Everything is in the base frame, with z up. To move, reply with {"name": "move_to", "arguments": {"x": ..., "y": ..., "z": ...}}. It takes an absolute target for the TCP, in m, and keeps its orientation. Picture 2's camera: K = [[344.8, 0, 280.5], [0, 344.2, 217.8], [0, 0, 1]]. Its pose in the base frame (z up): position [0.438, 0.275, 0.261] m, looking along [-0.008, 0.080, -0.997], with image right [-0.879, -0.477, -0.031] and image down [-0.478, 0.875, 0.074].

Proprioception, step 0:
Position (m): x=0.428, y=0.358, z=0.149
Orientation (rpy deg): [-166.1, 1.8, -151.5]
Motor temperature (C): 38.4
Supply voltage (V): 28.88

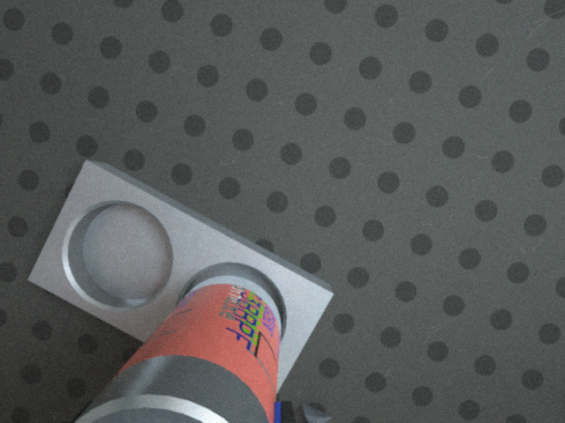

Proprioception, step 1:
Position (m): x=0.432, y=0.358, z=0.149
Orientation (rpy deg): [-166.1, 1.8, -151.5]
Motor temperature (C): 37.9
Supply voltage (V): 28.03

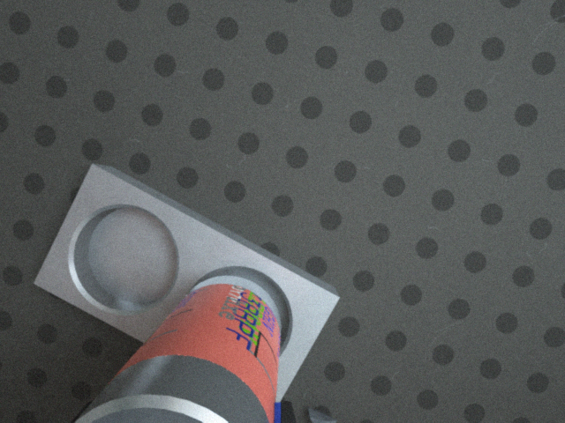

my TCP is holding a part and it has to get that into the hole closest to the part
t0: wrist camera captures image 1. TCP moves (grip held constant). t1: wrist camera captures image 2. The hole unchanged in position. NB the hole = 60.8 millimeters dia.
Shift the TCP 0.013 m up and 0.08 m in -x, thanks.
{"name": "move_to", "arguments": {"x": 0.352, "y": 0.358, "z": 0.162}}

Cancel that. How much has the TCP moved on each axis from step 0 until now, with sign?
x=0.004, y=0.000, z=0.000
